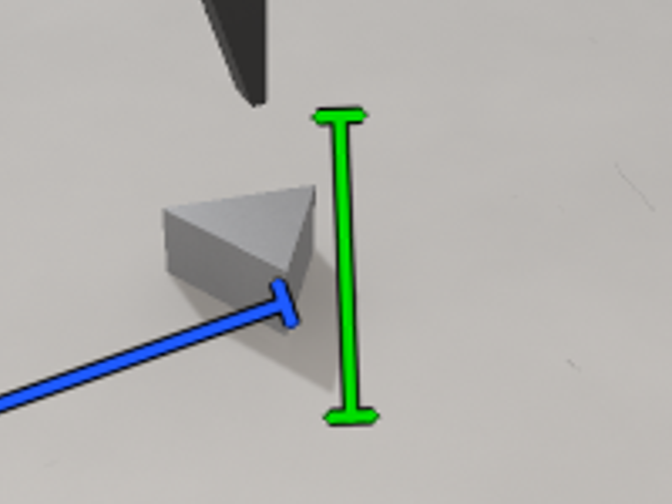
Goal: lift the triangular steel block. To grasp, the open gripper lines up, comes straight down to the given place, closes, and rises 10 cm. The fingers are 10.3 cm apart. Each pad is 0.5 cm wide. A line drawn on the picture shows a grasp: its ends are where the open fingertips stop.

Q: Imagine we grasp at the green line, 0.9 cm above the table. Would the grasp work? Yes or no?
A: No
